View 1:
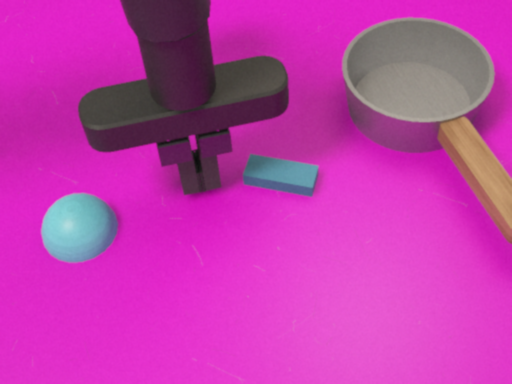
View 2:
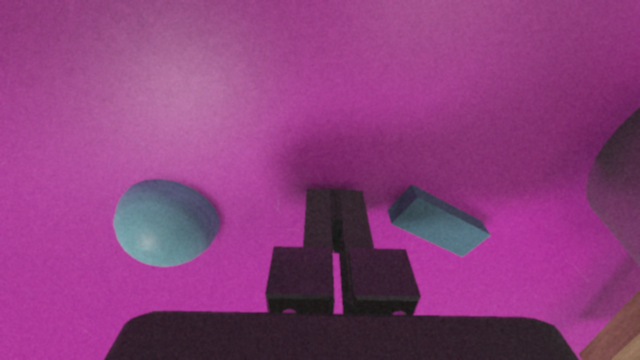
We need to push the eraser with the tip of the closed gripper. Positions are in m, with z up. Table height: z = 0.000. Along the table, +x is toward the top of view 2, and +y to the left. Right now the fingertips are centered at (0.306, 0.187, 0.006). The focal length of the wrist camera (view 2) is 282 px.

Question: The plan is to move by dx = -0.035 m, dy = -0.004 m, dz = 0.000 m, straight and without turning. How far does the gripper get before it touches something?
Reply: All the way
